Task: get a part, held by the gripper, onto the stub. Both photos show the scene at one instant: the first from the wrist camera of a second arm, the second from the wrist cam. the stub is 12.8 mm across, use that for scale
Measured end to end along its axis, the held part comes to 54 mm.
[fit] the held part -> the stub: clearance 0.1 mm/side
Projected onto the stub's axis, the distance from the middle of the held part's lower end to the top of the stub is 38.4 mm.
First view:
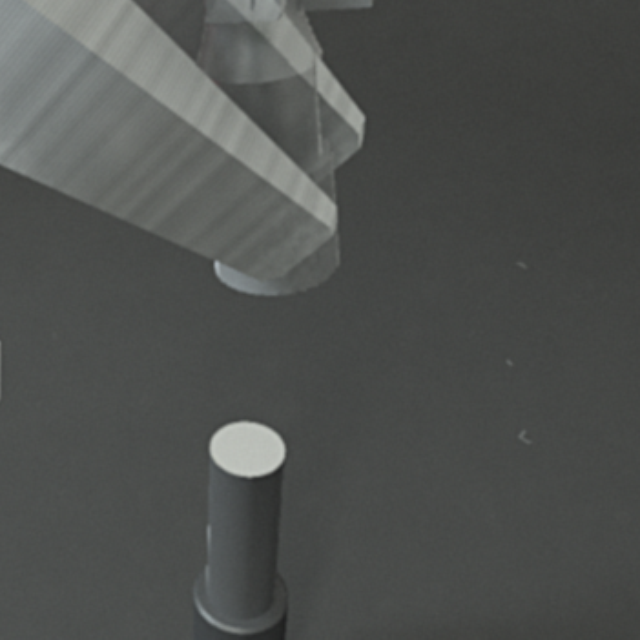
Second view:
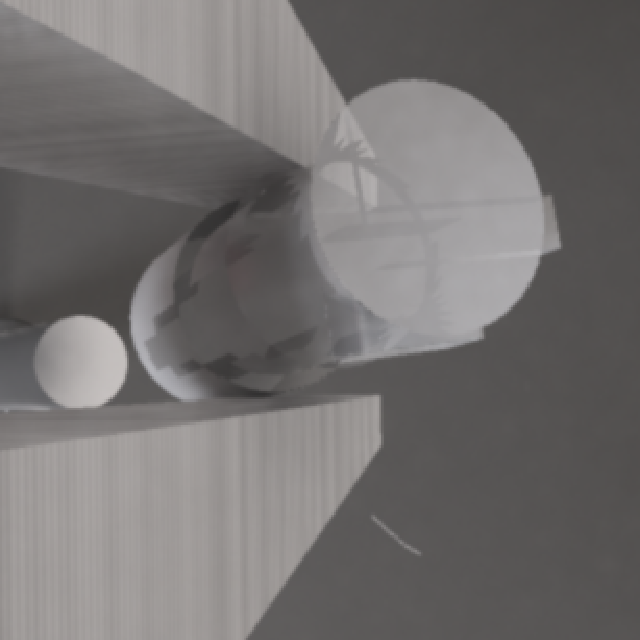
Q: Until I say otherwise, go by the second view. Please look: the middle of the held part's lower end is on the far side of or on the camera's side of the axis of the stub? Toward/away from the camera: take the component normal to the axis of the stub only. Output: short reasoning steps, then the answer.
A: The second view: leading end at [217, 322], stub at [81, 362]
The first view: leading end at [277, 264], stub at [247, 448]
Let g be the gap along the axis, d the offset away from the second view's camera, and s the offset downward in the second view
s ≈ -2.5 mm
In the second view it looks 14.8 mm out along the axis: 0.31 g + 0.95 d + 0.02 s = 14.8
In the first view it looks 28.6 mm out along the axis: 0.7 g - 0.05 d - 0.71 s = 28.6
Solving: g = 38.5 mm, d = 3.1 mm
So: far side
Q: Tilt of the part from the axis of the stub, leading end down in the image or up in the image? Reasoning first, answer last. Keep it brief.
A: Leading end at [217, 322]
50 mm back along its center line: [409, 219]
If it were straight, that would be at [495, 278]
The difference has a component of 68.5 px up in the image
At about 13.58 px/mm, that's 68.5 / 13.58 = 5.0 mm
Its back end leans asin(5.0 / 50) = 6° that way, so its leading end points down in the image
So: down
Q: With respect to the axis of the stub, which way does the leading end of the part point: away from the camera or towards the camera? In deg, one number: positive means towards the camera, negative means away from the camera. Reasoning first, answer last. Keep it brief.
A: Leading end at [217, 322]
50 mm back along its center line: [409, 219]
If it were straight, that would be at [495, 278]
The difference has a component of 71.1 px towards the camera
At about 10.82 px/mm, that's 71.1 / 10.82 = 6.6 mm
Its back end leans asin(6.6 / 50) = 8° that way, so its leading end points away from the camera
So: -8
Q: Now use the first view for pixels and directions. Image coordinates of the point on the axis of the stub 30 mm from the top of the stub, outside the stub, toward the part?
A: [253, 313]
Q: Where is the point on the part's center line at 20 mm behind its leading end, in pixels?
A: [266, 148]
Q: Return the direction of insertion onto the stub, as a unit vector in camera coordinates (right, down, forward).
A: [0.05, 0.83, 0.55]
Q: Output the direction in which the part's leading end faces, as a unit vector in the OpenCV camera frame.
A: [0.15, 0.89, 0.44]
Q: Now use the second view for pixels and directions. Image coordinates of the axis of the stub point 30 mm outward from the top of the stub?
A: [165, 352]
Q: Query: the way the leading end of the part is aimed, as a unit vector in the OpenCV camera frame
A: [-0.46, 0.13, 0.88]
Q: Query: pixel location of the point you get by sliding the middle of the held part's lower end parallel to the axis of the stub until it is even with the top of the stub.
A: [101, 341]
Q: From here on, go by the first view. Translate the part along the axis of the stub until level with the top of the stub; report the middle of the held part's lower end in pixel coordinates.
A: [266, 440]
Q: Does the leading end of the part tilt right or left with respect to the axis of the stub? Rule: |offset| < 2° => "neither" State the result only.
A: right
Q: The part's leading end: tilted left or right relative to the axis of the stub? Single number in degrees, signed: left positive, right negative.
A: -7
